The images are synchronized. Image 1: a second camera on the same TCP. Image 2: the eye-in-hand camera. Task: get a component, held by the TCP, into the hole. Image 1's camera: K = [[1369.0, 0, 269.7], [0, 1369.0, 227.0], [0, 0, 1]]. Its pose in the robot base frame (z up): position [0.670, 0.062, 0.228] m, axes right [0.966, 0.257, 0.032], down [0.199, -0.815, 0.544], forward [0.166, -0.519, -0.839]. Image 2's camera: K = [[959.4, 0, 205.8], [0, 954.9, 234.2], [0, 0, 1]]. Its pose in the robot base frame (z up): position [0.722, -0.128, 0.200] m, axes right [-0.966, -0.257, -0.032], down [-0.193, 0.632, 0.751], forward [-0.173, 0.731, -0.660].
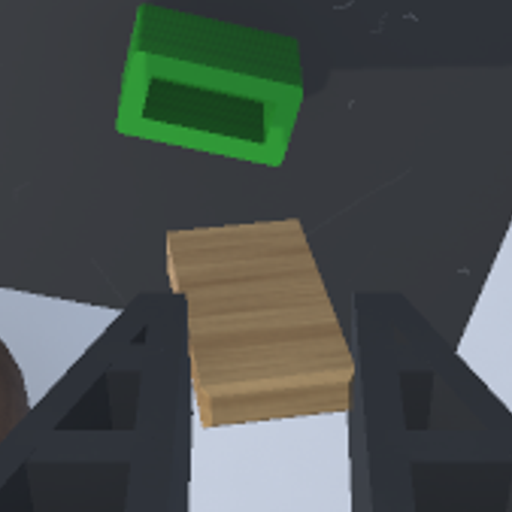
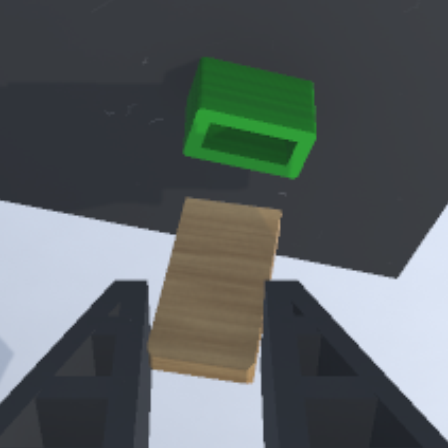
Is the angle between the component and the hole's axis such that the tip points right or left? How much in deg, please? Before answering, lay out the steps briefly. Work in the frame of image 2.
Tip at (233, 210)
20 mm back along its center line: (211, 312)
If it were straight, that would be at (232, 312)
The difference has a component of 20.5 px left
At about 6.92 px/mm, that's 20.5 / 6.92 = 3.0 mm
Its tail end leans asin(3.0 / 20) = 9° that way, so its tip points right
Answer: right, 9°

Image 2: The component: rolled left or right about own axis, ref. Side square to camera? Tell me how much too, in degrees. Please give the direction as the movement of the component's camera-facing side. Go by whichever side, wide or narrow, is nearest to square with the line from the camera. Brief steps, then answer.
Across its tip, its midline runs from (192, 205) to (275, 216)
Square to the camera, that would run from (192, 202) to (275, 219)
So it's rolled about 7° left
Answer: left, 7°

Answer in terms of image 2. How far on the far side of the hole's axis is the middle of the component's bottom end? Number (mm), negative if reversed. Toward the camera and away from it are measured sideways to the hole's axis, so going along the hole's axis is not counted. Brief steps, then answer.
Image 2: tip at (233, 210), hole at (249, 144)
Image 1: tip at (231, 241), hole at (209, 110)
Let g be the gap along the axis, d the offset away from image 2's camera, and s the offset to the right in image 2
s ≈ -2.4 mm
In image 2 it looks 10.4 mm out along the axis: 0.69 g + 0.73 d + 0.01 s = 10.4
In image 1 it looks 14.8 mm out along the axis: 0.47 g - 0.88 d + 0.05 s = 14.8
Solving: g = 21.1 mm, d = -5.7 mm
Answer: -5.7

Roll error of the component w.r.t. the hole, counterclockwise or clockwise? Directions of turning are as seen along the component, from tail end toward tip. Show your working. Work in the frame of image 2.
Across its tip, its midline runs from (192, 205) to (275, 216)
Matched to the hole, that would run from (193, 198) to (273, 223)
So it's rolled about 15° counterclockwise
Answer: counterclockwise

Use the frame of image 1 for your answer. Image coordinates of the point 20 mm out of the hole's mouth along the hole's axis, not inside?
(208, 194)

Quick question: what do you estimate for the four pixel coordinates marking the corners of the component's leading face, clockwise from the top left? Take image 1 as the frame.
(172, 233), (289, 222), (289, 248), (174, 260)

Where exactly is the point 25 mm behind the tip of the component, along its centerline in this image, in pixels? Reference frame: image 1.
(271, 372)

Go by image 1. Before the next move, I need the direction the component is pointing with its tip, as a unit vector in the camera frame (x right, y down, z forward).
[-0.18, -0.51, 0.84]

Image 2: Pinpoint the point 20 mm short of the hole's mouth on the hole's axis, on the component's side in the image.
(248, 228)

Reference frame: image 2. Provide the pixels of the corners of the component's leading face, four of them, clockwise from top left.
(192, 198), (276, 209), (275, 223), (192, 212)

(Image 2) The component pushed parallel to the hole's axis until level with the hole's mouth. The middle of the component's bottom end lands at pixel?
(235, 120)

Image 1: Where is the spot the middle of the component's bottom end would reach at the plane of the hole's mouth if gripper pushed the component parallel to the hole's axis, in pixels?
(230, 148)

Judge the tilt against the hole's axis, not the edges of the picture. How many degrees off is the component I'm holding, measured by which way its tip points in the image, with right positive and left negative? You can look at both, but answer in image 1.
-8°

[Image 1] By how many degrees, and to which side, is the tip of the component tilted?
8° to the left
